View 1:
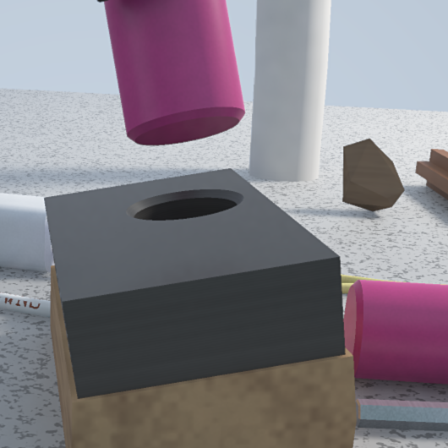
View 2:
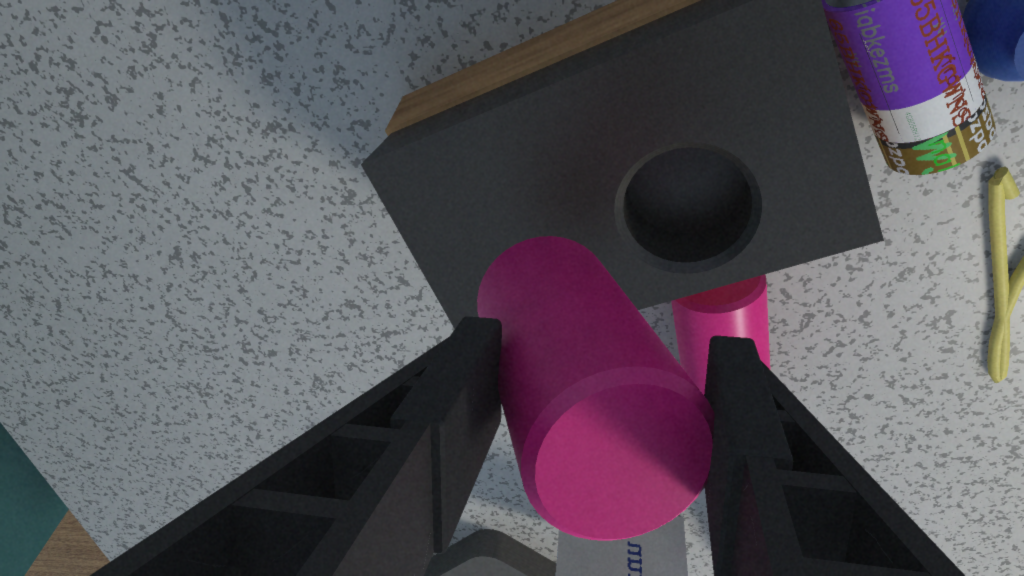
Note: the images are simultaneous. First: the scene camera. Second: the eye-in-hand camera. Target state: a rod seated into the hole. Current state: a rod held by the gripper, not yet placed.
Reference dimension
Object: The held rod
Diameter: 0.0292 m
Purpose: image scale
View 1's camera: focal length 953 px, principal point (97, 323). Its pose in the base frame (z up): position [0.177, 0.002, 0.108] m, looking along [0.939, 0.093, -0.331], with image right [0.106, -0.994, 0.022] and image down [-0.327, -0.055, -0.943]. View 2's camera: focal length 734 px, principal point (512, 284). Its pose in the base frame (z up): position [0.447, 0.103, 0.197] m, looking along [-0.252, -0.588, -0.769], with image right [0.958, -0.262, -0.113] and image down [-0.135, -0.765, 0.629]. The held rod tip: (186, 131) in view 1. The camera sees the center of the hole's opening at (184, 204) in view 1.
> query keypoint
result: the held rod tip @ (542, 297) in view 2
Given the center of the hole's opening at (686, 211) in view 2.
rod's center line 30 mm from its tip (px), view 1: (165, 10)
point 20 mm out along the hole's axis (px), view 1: (176, 133)
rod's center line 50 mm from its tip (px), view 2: (603, 420)
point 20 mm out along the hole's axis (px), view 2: (688, 251)
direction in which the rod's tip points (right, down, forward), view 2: [-0.15, -0.36, 0.92]
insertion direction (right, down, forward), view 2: [0.18, -0.50, 0.84]
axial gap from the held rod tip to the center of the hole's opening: 25.5 mm
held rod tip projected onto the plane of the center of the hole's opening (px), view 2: (558, 244)
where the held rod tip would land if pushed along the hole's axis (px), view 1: (197, 232)
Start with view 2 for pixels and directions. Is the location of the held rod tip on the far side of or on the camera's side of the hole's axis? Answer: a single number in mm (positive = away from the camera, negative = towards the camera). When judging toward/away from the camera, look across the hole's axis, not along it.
12.8
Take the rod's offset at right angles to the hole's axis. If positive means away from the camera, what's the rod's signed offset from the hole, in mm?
+12.8 mm
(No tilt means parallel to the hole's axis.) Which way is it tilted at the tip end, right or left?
left
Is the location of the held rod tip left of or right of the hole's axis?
left
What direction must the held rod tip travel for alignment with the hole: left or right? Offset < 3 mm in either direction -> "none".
right
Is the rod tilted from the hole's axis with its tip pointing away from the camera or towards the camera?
away
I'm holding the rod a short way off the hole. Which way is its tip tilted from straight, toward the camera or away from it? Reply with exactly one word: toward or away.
away
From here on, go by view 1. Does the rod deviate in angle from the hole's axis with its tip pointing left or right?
right
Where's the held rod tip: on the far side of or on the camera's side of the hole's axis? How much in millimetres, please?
camera's side, 31.7 mm
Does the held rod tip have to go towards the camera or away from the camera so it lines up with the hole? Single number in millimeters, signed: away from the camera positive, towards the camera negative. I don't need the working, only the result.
31.7
